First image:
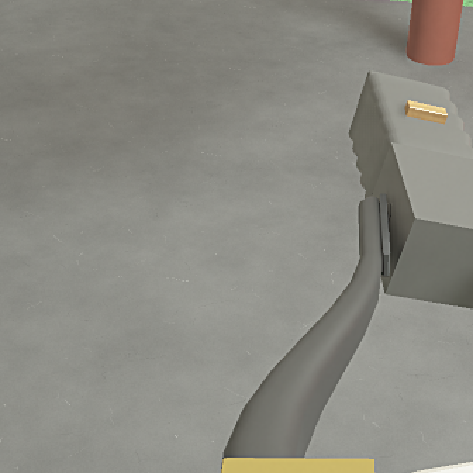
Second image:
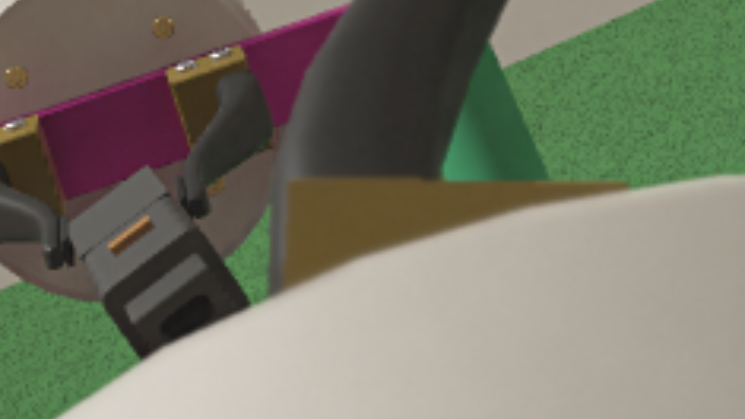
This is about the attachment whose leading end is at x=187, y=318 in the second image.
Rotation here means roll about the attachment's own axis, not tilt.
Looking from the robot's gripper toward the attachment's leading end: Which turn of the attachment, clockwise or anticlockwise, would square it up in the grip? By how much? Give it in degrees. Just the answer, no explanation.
17 degrees anticlockwise

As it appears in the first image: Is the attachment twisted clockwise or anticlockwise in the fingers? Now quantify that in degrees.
17 degrees clockwise
